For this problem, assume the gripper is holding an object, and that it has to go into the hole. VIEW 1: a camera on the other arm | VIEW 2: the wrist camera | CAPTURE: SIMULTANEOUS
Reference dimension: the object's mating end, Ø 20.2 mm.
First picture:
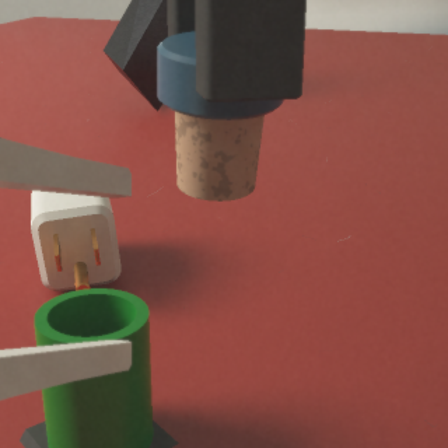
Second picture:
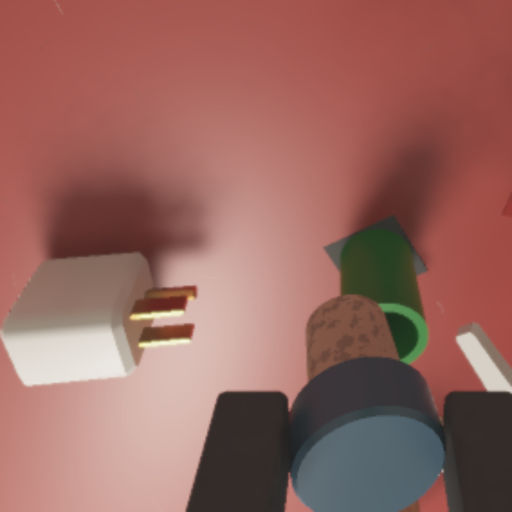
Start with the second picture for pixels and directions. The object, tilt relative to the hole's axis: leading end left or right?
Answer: left
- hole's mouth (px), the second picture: [384, 338]
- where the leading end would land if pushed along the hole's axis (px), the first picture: [214, 281]
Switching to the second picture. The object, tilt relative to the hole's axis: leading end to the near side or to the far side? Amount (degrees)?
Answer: 0 degrees
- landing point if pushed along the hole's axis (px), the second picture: [344, 253]
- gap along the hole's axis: 26.4 mm
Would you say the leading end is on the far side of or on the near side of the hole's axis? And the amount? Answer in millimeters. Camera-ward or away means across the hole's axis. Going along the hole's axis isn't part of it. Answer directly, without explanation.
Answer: 32.4 mm to the near side
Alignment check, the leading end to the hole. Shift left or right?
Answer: right
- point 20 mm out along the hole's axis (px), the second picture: [391, 398]
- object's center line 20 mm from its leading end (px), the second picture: [360, 404]
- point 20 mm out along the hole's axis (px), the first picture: [86, 235]
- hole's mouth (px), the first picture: [92, 314]
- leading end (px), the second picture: [345, 327]
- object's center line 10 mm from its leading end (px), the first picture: [218, 144]
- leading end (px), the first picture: [216, 183]
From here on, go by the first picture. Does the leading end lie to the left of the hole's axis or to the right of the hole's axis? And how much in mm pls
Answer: 30.3 mm right
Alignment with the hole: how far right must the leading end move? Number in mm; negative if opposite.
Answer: -30.3
